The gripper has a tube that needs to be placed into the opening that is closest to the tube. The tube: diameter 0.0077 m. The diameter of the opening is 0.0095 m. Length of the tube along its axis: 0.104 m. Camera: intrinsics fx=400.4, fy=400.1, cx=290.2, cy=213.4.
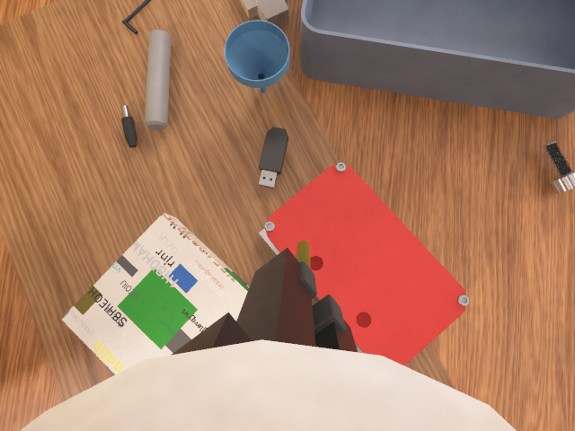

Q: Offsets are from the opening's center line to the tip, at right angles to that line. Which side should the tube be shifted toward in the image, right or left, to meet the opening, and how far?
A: Right, 6.9 mm
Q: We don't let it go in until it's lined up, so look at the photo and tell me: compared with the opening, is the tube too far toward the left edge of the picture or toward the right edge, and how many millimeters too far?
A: Toward the left edge, 6.9 mm
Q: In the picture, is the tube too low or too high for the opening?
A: It's too high in the picture.
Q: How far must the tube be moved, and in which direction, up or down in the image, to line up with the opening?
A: 6.7 mm down
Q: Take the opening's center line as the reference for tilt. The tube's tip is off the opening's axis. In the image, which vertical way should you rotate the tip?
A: Down
